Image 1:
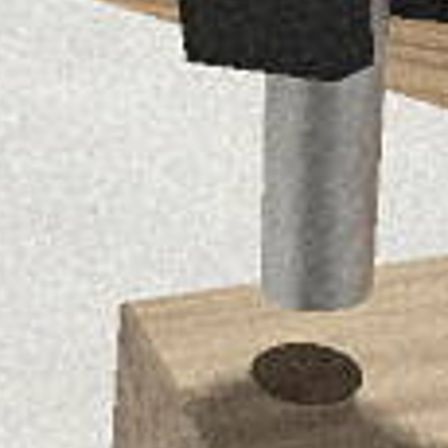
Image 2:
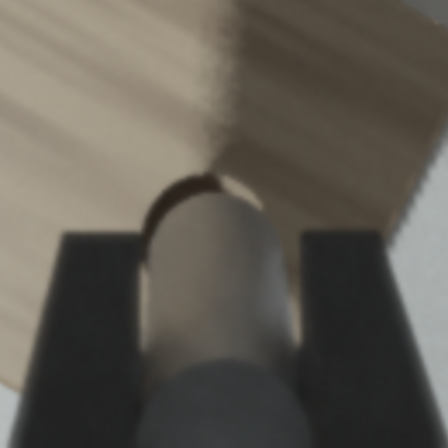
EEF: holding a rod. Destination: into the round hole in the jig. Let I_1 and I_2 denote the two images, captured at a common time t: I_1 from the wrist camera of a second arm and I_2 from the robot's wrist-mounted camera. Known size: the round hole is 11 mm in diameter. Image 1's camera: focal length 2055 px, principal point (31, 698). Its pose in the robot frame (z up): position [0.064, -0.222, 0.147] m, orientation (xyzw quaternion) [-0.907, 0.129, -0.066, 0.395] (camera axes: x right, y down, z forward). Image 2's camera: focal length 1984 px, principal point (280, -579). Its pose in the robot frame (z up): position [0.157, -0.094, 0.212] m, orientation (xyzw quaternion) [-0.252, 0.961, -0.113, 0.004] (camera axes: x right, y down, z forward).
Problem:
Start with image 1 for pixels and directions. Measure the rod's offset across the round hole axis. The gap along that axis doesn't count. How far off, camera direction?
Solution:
0.8 mm too close to the camera.
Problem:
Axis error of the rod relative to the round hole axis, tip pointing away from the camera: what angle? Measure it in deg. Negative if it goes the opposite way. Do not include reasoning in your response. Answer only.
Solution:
-3
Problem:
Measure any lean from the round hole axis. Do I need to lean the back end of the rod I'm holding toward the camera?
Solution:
Yes.
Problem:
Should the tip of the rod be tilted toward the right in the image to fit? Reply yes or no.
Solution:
no
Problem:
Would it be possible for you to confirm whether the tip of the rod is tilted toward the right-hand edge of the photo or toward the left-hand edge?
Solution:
It is tilted toward the right-hand edge.
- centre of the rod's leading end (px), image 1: (316, 285)
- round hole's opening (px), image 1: (306, 373)
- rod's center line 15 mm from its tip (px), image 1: (322, 134)
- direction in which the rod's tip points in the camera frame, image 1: [0.05, 0.78, 0.63]
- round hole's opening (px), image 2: (205, 242)
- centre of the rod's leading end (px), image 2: (215, 262)
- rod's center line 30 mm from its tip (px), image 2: (221, 400)
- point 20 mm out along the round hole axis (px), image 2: (208, 292)
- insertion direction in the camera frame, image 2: [-0.05, 0.22, 0.97]
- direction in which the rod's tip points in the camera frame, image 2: [-0.04, 0.13, 0.99]
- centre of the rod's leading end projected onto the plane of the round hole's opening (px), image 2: (213, 238)
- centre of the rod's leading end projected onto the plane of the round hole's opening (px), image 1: (304, 377)
